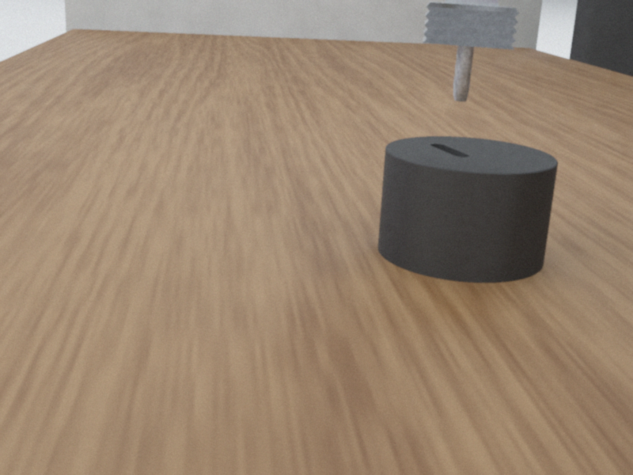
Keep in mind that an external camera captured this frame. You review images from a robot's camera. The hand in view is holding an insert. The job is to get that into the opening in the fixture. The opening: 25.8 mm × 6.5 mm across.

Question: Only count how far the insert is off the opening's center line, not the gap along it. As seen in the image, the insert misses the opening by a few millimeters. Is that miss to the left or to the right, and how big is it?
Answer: To the right, 2.1 mm

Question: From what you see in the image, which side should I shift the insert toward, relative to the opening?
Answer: The left

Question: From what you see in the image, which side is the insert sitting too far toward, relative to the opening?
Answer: The right
